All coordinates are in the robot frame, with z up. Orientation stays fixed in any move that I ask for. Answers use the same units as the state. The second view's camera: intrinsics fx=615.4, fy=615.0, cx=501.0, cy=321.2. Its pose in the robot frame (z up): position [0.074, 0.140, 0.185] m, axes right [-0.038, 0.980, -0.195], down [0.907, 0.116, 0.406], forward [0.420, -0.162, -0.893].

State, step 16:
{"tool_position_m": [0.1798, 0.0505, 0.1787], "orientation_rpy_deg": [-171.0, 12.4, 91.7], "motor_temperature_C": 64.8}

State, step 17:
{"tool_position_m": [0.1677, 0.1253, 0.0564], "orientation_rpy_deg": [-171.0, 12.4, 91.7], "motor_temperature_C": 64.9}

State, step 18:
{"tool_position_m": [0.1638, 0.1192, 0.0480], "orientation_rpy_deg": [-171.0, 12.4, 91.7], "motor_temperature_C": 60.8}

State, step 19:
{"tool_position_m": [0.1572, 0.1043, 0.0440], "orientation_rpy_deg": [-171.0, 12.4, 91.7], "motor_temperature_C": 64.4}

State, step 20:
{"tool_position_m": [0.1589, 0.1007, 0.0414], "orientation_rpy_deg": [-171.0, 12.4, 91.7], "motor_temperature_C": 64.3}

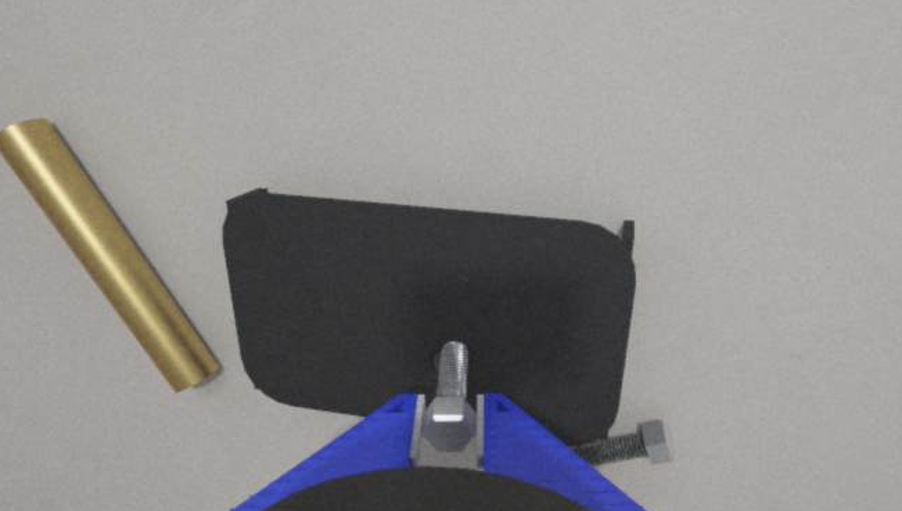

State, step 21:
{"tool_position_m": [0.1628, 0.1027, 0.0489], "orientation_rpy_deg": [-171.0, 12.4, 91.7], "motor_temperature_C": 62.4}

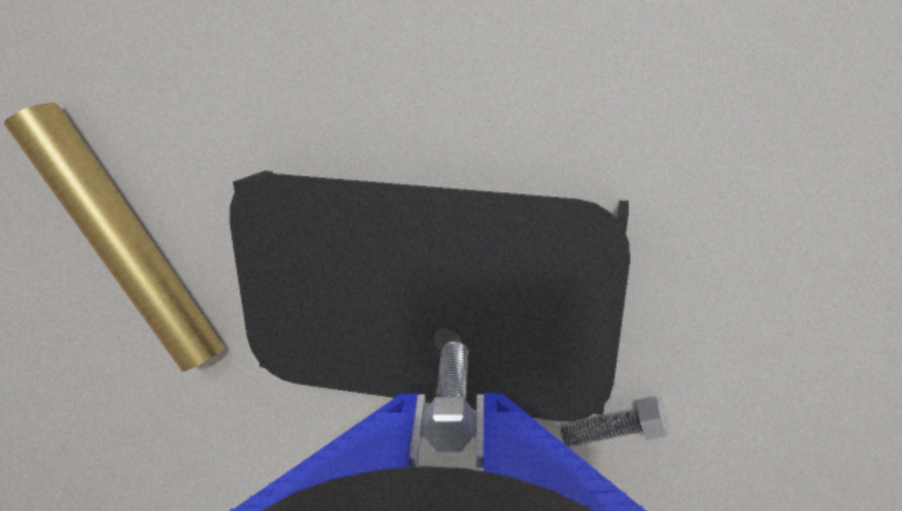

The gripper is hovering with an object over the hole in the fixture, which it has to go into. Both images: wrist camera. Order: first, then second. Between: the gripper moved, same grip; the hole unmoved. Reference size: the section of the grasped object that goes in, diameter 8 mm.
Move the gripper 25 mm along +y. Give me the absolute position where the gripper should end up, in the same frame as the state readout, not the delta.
[0.1628, 0.1277, 0.0489]

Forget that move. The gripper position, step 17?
[0.1677, 0.1253, 0.0564]
